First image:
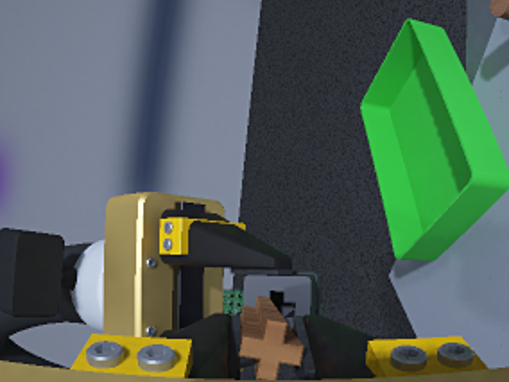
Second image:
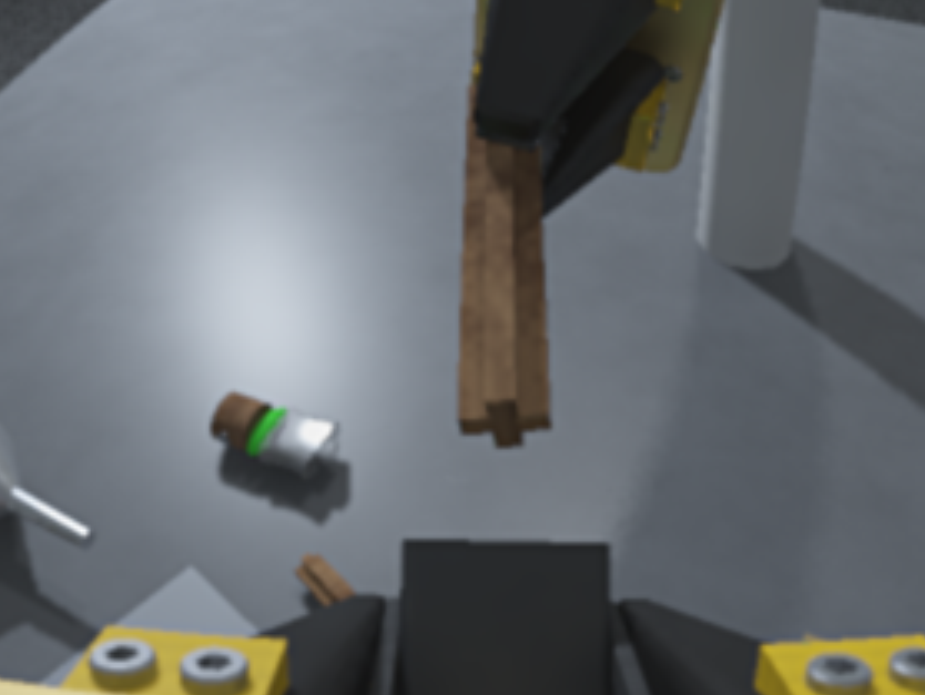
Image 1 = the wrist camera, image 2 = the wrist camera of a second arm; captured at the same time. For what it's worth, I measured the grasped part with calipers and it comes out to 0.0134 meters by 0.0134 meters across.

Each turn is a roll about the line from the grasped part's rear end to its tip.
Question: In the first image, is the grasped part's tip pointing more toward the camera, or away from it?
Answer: Away

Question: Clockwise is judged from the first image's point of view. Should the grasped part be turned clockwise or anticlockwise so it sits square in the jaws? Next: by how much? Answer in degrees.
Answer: Anticlockwise, 9.5°

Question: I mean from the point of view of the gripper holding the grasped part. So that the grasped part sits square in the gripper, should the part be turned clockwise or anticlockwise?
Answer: Anticlockwise
